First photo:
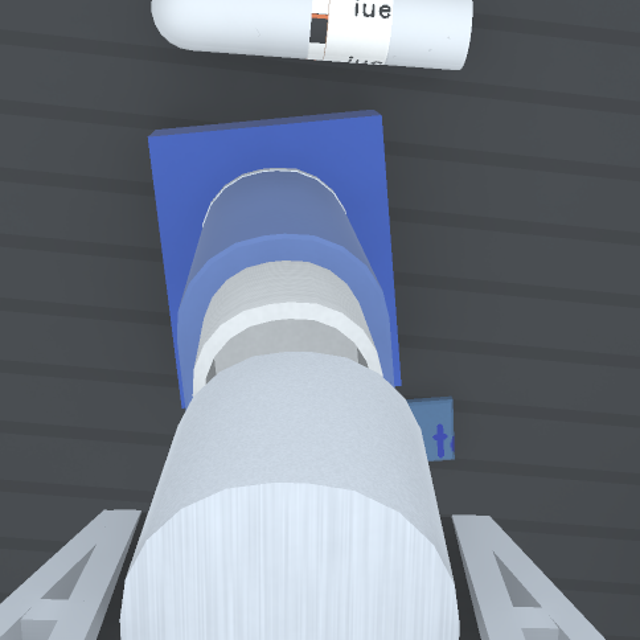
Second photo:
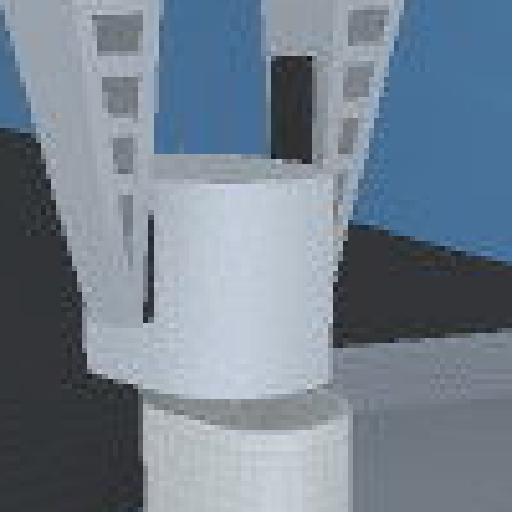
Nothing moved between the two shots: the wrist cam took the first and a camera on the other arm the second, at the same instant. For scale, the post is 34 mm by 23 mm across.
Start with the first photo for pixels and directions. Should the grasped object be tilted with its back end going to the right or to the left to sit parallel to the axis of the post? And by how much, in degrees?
Right, 4 degrees
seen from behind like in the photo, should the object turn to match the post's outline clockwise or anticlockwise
anticlockwise
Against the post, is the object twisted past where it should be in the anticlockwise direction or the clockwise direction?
clockwise
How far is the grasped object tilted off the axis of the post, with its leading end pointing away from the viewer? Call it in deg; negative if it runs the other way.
-2
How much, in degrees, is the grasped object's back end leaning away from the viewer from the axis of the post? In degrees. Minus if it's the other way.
2
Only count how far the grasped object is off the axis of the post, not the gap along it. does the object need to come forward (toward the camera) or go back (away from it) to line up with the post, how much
forward, 8.2 mm
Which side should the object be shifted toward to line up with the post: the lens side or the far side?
the lens side
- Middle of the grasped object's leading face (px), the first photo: (298, 510)
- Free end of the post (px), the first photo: (293, 437)
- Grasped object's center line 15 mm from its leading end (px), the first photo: (294, 582)
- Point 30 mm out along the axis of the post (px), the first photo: (304, 567)
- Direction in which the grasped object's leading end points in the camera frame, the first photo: [0.01, -0.26, 0.97]
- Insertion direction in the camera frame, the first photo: [-0.05, -0.22, 0.97]
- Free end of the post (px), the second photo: (245, 400)
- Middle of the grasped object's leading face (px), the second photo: (207, 370)
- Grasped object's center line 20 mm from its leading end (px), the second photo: (207, 242)
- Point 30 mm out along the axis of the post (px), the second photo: (241, 207)
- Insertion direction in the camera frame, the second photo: [0.01, 0.96, 0.29]
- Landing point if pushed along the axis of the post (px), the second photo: (207, 389)
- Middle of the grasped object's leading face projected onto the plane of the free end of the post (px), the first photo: (297, 498)
